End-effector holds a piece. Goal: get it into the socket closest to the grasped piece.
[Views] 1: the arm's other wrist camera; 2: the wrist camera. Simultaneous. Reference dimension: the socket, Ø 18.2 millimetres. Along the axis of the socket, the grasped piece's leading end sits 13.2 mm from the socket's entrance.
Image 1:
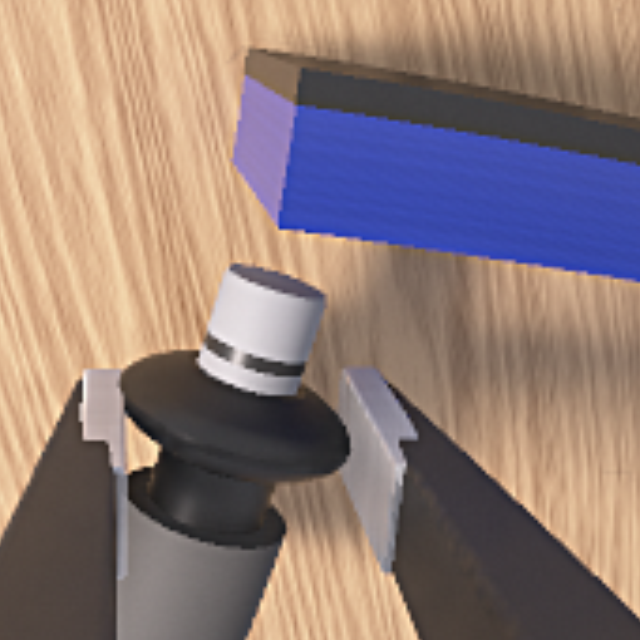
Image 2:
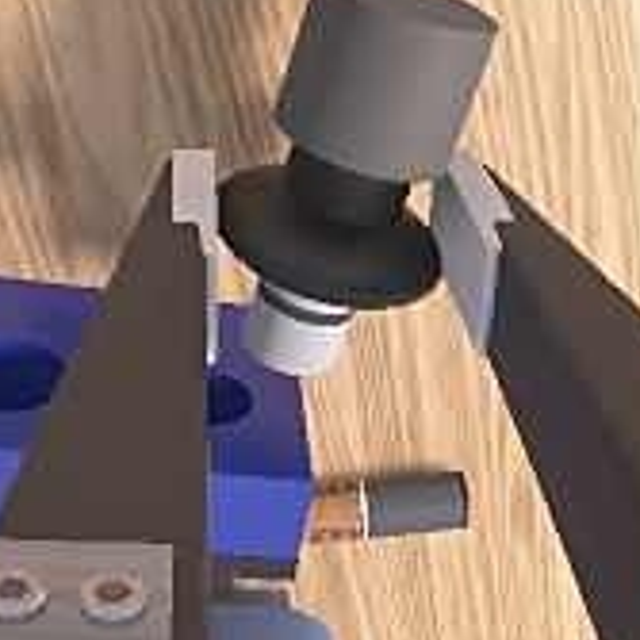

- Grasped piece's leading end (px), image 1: (277, 281)
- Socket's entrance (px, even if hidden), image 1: (366, 214)
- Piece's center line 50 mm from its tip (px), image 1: (193, 541)
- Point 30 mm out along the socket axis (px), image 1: (334, 381)
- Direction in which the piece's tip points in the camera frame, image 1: [0.26, -0.93, -0.28]
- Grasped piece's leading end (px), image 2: (287, 348)
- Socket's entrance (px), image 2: (205, 396)
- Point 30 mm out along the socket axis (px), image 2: (226, 255)
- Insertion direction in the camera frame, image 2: [-0.12, 0.93, 0.34]
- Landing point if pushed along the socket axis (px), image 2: (276, 406)
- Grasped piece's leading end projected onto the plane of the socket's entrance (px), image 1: (290, 204)
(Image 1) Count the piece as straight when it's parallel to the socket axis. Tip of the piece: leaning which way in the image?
Right
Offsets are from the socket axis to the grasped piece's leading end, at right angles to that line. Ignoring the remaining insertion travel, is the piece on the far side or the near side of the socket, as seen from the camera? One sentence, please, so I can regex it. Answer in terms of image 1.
It is on the near side.
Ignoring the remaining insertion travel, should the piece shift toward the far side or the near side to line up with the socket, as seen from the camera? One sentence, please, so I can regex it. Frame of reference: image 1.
It should shift toward the far side.
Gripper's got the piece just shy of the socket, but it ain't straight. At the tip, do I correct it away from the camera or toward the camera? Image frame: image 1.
Toward
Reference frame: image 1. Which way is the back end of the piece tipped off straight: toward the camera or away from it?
The back end is tipped toward the camera.
